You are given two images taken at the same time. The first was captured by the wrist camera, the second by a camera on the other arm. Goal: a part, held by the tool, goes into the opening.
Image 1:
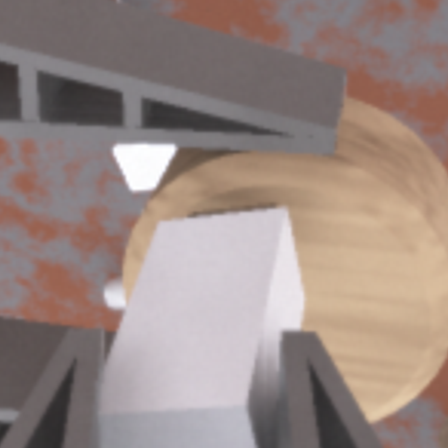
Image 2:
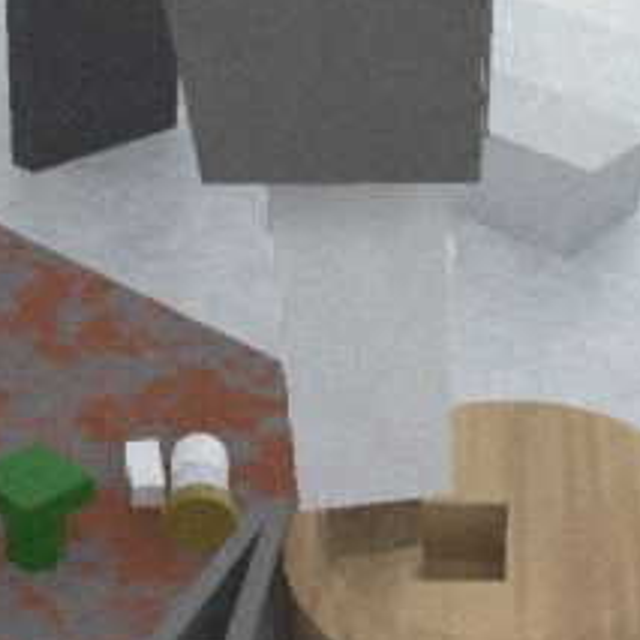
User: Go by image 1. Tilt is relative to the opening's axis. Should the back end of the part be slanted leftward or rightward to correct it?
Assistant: It should be slanted leftward.
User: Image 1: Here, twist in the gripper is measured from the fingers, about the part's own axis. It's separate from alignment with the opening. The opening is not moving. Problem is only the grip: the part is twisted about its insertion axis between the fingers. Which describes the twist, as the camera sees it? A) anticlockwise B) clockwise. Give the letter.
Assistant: A
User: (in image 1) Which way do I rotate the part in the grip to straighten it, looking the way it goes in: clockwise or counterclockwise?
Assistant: clockwise
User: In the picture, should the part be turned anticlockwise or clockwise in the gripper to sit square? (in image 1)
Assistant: clockwise
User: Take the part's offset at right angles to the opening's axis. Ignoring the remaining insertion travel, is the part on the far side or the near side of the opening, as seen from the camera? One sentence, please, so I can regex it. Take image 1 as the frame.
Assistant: It is on the near side.
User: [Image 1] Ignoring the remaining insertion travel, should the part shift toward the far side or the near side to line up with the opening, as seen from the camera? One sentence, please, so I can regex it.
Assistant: It should shift toward the far side.
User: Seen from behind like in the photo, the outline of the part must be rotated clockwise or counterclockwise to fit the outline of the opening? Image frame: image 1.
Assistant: clockwise
